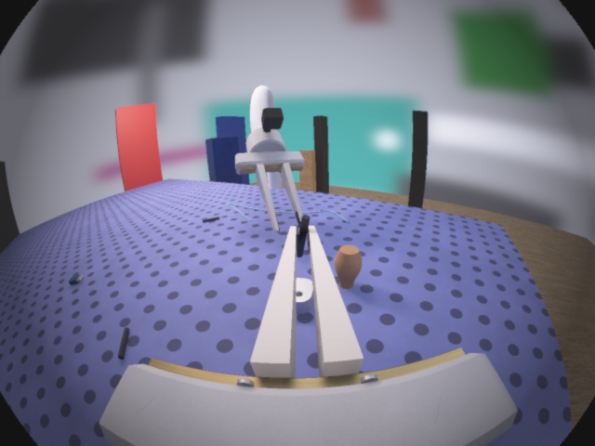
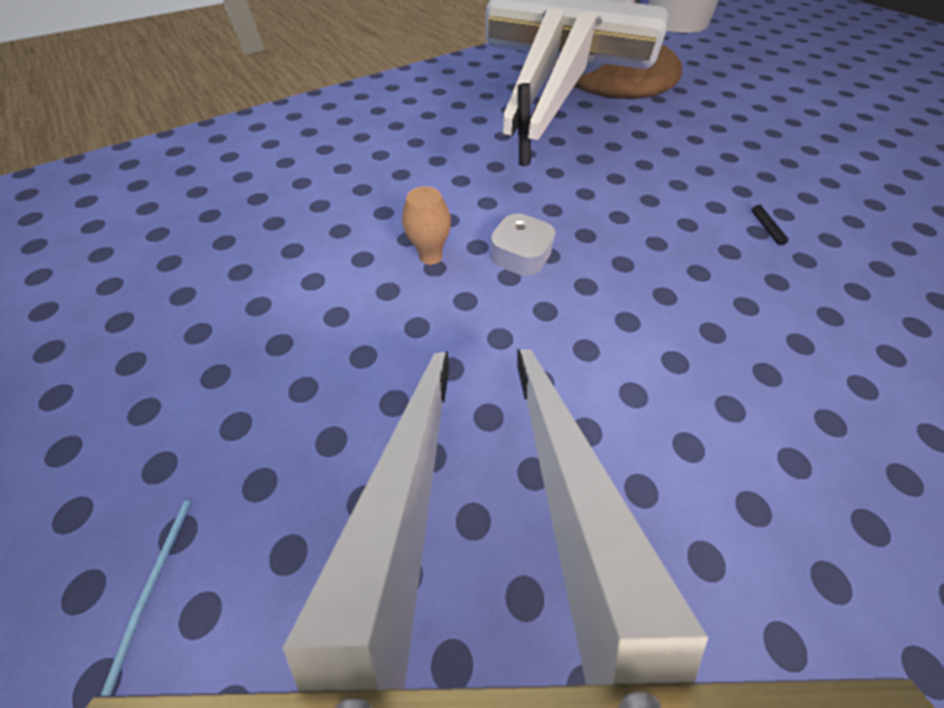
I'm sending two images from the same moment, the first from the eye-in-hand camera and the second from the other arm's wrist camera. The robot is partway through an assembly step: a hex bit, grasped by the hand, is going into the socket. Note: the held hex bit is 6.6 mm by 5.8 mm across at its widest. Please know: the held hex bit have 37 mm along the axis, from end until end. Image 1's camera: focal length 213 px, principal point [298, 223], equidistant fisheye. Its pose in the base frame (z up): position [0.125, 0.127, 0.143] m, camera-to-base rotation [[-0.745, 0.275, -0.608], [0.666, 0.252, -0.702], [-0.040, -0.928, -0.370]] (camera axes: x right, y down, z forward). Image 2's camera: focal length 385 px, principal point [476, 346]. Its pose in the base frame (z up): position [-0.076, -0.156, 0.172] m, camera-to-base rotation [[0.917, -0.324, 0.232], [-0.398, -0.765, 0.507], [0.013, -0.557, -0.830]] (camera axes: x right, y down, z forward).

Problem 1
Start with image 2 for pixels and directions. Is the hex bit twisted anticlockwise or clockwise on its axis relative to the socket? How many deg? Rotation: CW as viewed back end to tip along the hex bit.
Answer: Can't tell exactly from this view: probably between 3° clockwise and 46° anticlockwise. A closer look or another angle would help.

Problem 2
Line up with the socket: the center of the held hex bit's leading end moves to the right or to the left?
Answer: right

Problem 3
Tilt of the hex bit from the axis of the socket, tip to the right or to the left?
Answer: right

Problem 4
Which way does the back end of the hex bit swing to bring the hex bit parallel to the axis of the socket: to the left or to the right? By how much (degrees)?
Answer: right, 8°

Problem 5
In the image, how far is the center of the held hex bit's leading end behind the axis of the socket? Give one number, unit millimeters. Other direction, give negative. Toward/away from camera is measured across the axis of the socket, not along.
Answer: -0.4

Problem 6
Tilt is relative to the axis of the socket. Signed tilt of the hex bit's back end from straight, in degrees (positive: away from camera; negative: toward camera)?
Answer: +12°
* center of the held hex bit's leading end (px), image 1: [298, 255]
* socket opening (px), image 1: [298, 293]
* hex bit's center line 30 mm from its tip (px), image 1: [304, 224]
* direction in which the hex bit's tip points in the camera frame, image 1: [-0.14, 0.84, 0.52]
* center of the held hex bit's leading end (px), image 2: [524, 164]
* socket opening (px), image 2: [520, 225]
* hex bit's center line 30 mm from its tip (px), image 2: [523, 100]
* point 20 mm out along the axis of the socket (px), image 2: [523, 197]
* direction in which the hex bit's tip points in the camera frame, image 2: [0.10, 0.72, 0.69]
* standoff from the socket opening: 40.1 mm
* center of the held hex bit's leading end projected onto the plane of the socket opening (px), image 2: [517, 225]
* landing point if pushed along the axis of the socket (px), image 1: [300, 293]
